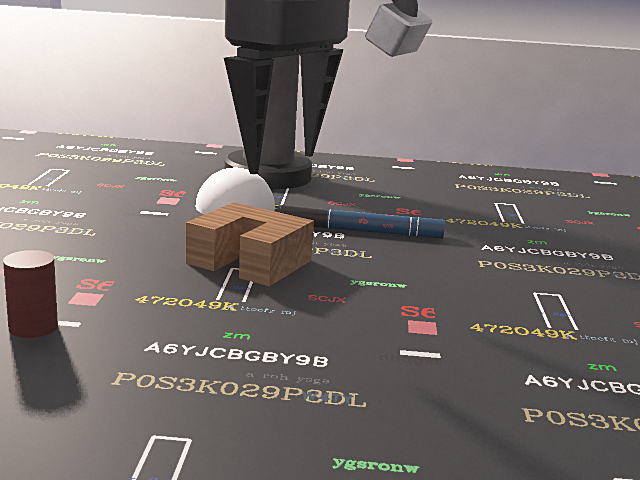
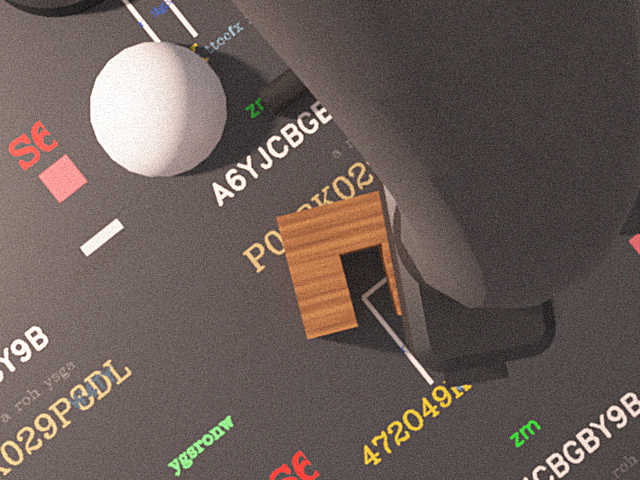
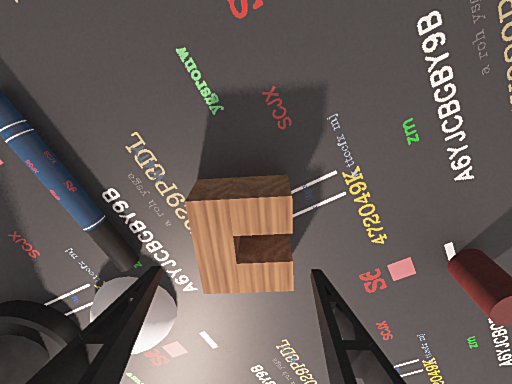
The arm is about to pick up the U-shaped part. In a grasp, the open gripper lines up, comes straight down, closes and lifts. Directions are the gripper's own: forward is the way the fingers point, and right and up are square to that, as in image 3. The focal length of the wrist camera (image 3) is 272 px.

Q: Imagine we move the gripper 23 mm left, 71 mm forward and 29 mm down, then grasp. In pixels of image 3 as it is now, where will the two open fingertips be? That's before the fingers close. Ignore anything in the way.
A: [169, 232] and [259, 234]

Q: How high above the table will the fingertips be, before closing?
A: 11 mm

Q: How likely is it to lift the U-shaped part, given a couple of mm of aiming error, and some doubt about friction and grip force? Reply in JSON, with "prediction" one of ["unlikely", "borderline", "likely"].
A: {"prediction": "likely"}

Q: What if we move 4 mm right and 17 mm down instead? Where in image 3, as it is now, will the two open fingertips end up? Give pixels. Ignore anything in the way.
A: [176, 298] and [316, 301]

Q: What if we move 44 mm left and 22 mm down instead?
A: [76, 304] and [212, 307]

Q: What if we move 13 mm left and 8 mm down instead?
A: [134, 283] and [278, 286]

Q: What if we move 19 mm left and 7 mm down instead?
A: [122, 281] and [266, 284]
